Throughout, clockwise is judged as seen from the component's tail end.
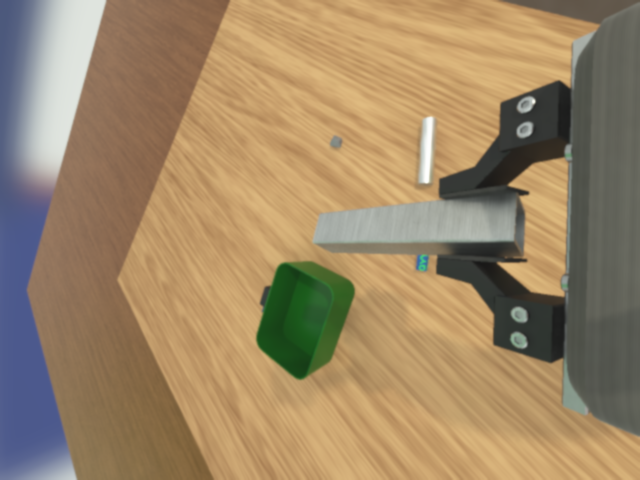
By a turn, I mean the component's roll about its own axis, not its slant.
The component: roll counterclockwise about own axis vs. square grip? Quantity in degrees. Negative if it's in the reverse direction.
-19

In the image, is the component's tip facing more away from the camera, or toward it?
Away
